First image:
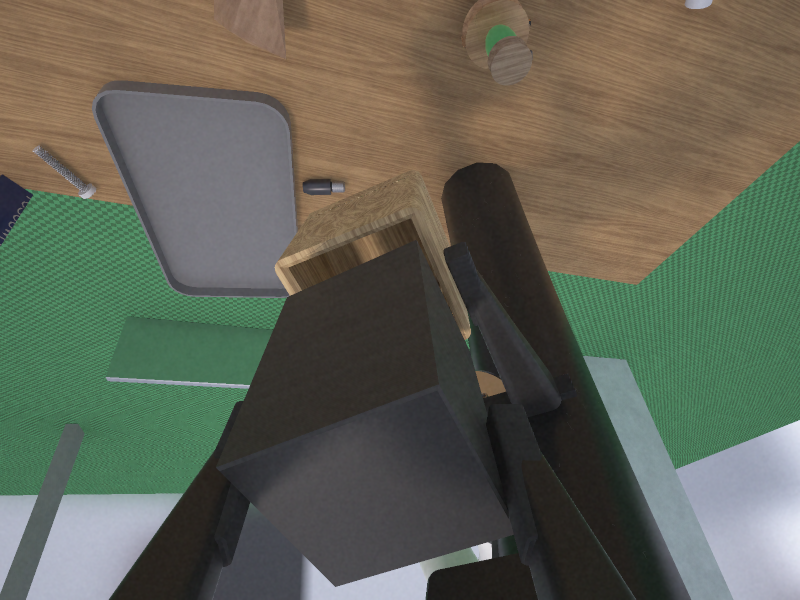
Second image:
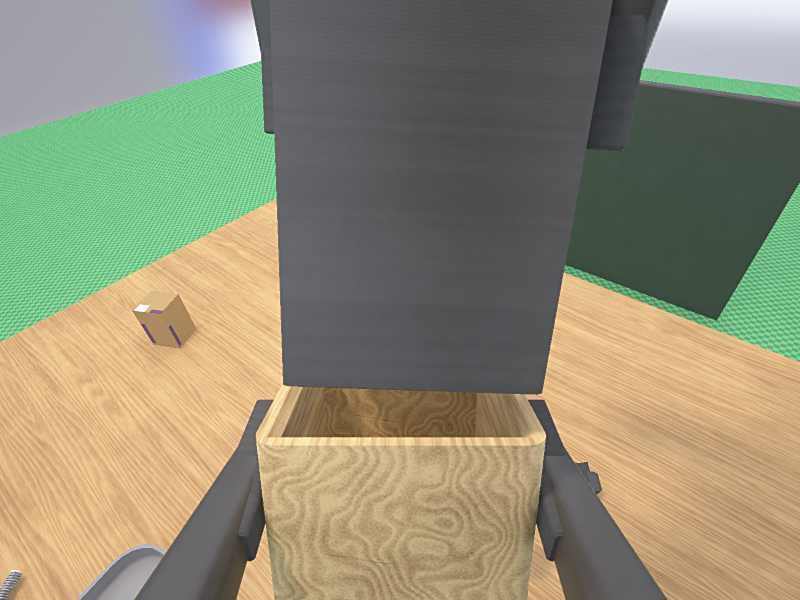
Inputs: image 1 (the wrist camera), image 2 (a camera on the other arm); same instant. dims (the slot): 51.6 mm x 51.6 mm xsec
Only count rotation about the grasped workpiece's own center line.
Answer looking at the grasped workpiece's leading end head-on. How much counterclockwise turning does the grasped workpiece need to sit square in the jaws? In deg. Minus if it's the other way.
+27
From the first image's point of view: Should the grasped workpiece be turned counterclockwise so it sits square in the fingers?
no
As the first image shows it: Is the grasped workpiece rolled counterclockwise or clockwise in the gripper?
counterclockwise
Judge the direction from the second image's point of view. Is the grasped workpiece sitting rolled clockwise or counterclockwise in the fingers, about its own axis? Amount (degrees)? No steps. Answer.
counterclockwise, 27°
